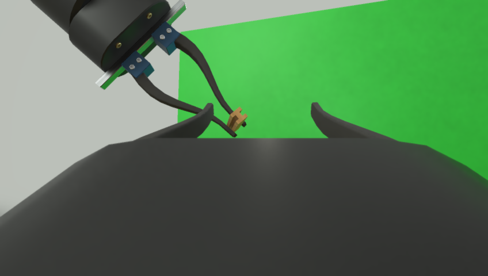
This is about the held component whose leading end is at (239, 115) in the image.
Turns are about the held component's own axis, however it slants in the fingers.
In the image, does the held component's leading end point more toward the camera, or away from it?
toward
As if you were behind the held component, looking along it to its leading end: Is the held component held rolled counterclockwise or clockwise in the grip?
counterclockwise
